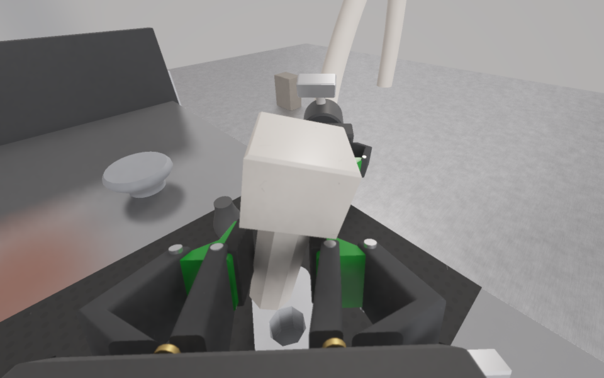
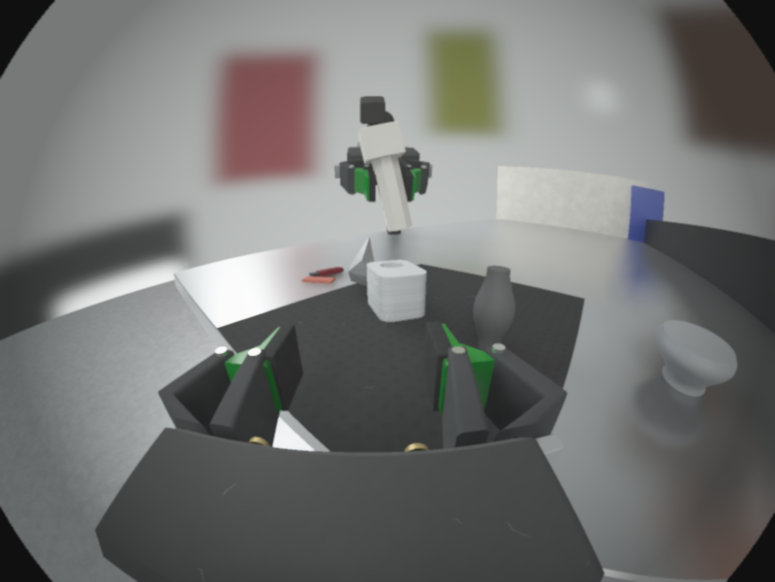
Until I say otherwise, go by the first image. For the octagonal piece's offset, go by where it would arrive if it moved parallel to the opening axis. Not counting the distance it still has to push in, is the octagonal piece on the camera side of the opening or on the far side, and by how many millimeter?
On the far side, 6.5 mm.
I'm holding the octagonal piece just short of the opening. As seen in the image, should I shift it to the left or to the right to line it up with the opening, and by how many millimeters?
To the right, 6.2 mm
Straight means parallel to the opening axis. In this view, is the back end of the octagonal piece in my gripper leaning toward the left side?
No
